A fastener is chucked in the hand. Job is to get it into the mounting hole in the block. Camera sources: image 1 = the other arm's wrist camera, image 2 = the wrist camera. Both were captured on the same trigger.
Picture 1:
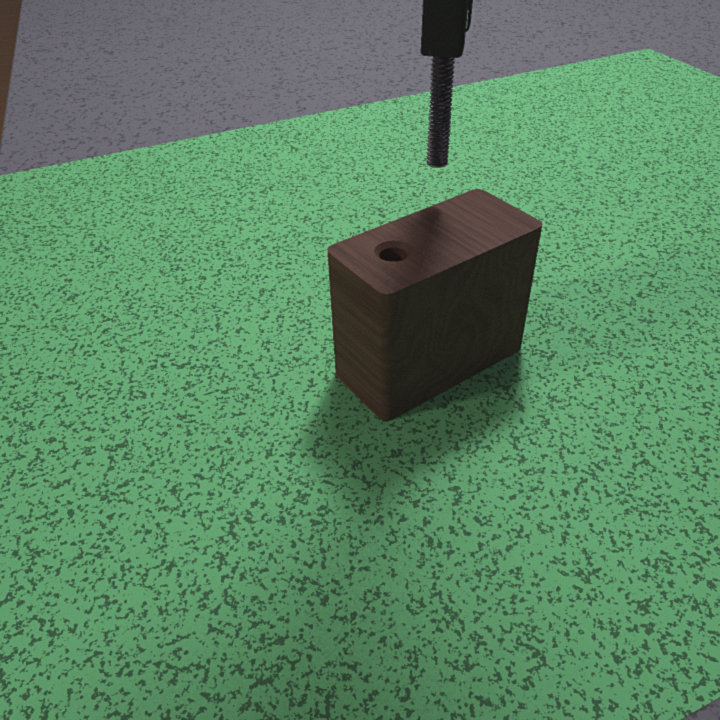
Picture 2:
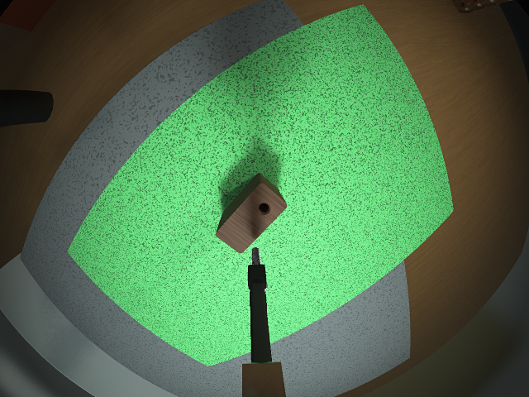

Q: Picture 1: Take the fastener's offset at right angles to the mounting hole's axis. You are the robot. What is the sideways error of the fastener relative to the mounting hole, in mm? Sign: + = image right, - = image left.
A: +14.1 mm

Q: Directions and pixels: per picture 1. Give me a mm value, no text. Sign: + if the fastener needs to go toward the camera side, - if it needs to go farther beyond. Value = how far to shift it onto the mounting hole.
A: 34.8

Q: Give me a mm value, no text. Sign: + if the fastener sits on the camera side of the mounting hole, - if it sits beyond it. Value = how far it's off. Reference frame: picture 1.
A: -34.8

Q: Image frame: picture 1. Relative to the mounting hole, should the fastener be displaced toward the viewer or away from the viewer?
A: Toward the viewer

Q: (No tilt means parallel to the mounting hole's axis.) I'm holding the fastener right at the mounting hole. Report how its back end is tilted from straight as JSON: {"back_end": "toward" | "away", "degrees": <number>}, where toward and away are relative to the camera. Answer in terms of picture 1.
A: {"back_end": "away", "degrees": 6.3}
